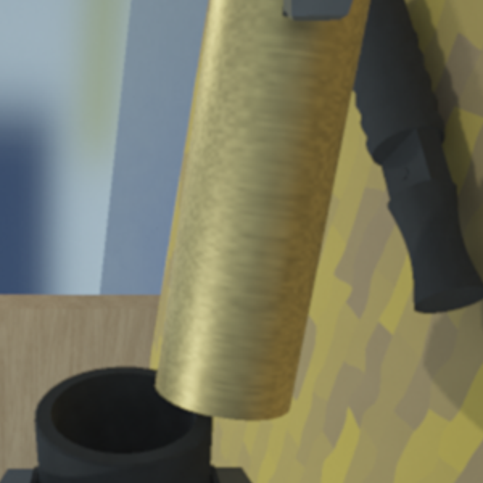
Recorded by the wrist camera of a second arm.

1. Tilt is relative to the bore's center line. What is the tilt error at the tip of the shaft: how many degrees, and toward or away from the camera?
12° toward the camera

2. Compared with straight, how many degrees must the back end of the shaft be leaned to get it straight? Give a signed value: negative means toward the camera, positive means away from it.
-12°

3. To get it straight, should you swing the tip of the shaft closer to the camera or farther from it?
farther

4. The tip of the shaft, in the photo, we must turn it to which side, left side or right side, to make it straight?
right

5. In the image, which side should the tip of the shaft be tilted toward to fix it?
Right

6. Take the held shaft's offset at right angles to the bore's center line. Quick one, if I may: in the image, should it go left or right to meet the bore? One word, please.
left

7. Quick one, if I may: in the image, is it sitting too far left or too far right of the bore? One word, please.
right

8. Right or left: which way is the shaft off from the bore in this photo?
It's off to the right.
